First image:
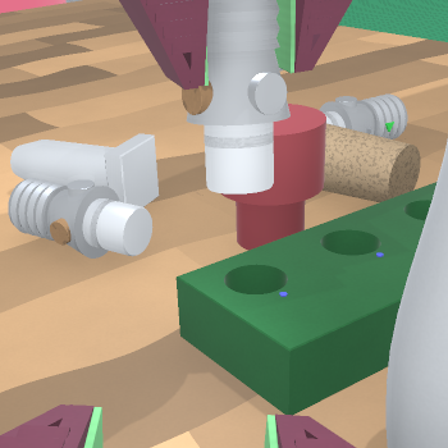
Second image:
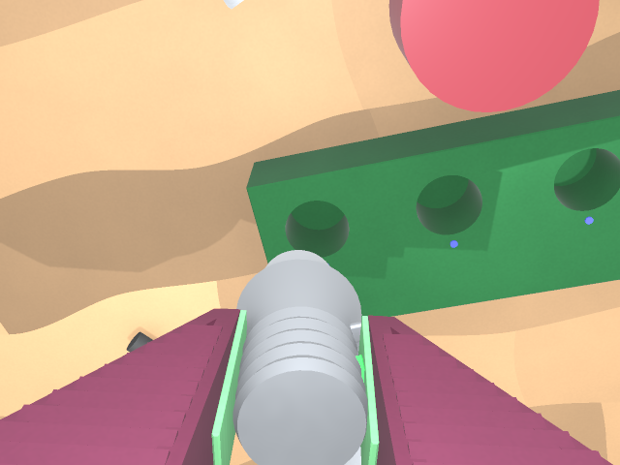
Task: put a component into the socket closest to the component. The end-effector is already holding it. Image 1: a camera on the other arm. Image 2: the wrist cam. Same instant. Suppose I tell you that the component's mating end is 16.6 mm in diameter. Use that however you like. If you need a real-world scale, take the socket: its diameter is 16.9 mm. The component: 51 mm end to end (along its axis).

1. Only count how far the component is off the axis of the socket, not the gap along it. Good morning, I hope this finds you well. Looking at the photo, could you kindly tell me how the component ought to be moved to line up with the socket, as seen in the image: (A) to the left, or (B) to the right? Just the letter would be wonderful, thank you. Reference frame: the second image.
B
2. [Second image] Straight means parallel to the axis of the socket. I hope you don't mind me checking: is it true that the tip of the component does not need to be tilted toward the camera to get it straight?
No
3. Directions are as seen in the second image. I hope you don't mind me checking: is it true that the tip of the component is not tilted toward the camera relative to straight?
Yes
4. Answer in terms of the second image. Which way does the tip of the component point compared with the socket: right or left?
Left
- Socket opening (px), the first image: (255, 279)
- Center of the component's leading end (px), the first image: (240, 186)
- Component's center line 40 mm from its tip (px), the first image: (235, 13)
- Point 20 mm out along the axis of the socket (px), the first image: (254, 209)
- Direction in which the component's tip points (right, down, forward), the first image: [0.05, 0.93, 0.37]
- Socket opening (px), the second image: (317, 229)
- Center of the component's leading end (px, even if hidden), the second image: (297, 283)
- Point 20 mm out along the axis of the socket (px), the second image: (315, 268)
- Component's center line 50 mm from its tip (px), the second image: (301, 423)
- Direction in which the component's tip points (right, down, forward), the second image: [-0.03, -0.33, 0.94]
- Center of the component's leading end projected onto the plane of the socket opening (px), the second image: (302, 229)
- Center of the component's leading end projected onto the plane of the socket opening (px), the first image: (242, 282)
